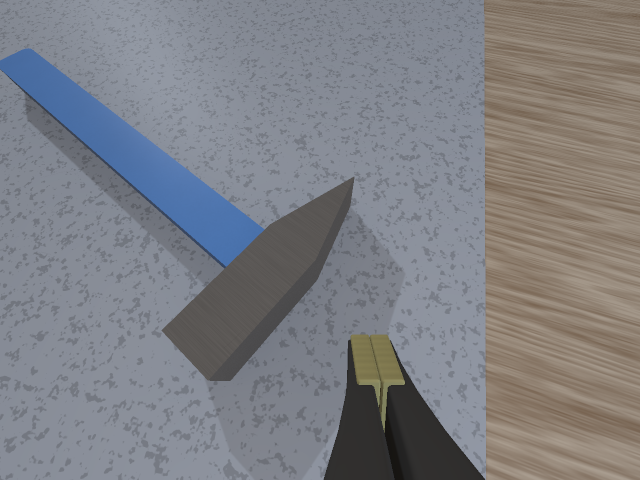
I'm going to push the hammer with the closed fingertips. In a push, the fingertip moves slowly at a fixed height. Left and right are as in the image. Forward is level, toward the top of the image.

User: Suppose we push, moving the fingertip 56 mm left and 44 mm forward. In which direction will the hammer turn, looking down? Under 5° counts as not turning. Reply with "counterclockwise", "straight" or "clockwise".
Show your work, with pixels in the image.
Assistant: The push goes from [368, 359] to [225, 244].
In the image, it goes mostly left.
The center of mass is at [244, 258].
The push's line passes through the center of mass.
Pushing left, through the center of mass, slides it with almost no turn.
Answer: straight
